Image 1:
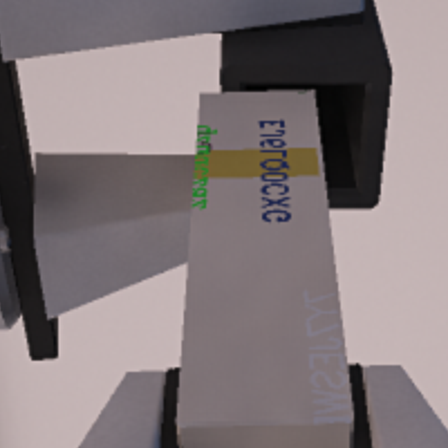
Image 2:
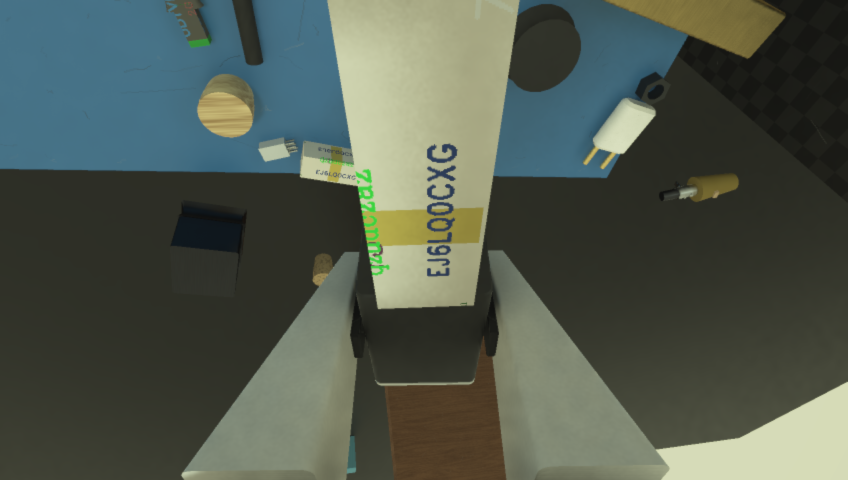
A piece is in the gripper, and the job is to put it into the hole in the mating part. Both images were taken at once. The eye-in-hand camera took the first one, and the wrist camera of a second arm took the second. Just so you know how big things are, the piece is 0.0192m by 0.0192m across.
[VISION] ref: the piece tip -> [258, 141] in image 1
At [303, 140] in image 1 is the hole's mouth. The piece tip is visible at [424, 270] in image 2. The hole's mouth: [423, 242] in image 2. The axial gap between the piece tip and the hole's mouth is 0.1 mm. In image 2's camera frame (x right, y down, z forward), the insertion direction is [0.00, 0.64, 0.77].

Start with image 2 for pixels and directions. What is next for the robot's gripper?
Move the piece 7.9 mm to the far side. Then push it straight in.
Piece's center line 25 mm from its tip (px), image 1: [260, 220]
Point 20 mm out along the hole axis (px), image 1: [309, 202]
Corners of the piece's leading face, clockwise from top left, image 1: [202, 94], [311, 91], [310, 185], [208, 188]
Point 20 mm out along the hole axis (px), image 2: [422, 174]
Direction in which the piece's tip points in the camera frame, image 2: [0.00, 0.64, 0.77]
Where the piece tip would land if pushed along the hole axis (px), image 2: [424, 270]
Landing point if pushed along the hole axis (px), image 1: [258, 141]
